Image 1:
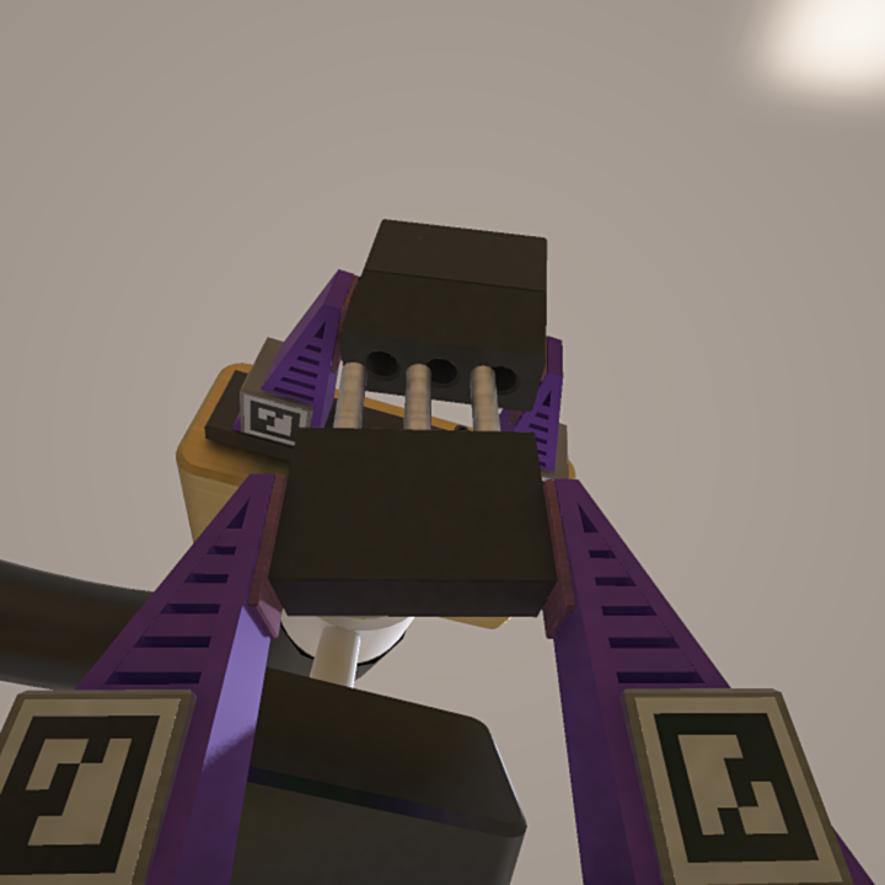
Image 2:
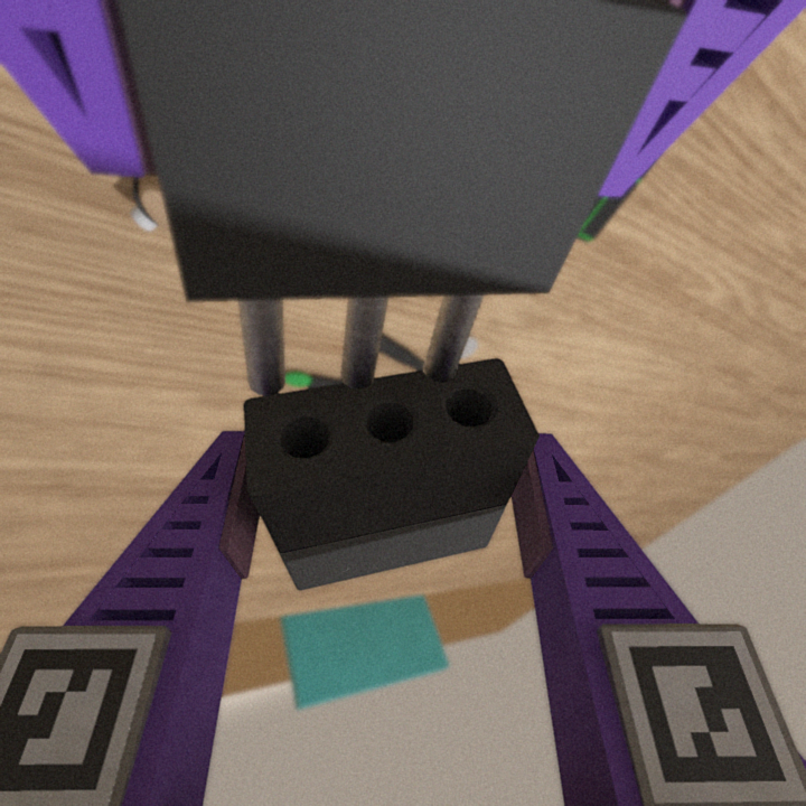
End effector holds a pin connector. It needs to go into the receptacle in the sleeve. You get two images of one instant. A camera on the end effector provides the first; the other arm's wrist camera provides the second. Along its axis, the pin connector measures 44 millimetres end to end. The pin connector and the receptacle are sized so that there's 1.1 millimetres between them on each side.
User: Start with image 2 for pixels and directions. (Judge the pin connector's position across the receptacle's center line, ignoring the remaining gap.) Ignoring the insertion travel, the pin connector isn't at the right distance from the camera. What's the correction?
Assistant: Bring it closer to the camera.
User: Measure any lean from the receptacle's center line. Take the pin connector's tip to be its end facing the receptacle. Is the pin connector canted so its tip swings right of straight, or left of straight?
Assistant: Left
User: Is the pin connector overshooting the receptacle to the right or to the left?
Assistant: left
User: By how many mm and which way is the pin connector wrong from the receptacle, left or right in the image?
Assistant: 4.3 mm left
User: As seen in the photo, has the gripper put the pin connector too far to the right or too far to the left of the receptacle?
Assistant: It has put it too far to the left.
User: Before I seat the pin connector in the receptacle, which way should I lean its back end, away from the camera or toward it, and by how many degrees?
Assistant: Toward the camera, by 2 degrees.
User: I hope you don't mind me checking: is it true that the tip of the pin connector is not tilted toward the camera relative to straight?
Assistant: No
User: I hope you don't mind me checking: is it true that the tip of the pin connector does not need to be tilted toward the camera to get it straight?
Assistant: Yes
